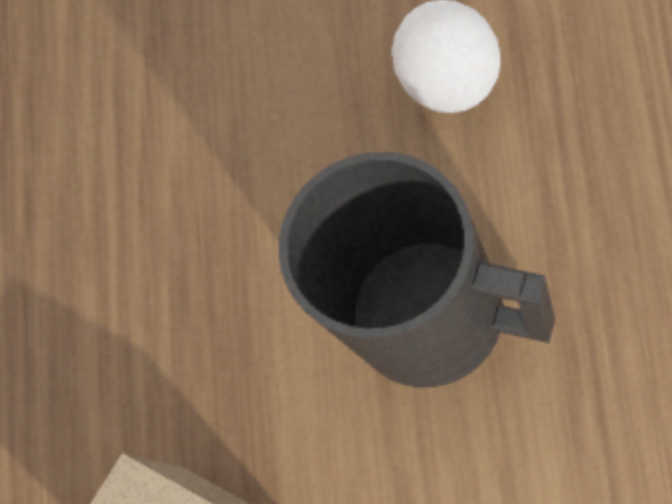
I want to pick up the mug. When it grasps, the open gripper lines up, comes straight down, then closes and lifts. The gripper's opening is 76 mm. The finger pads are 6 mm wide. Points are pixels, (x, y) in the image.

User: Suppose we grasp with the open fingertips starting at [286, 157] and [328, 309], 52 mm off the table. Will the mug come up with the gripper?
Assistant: No.
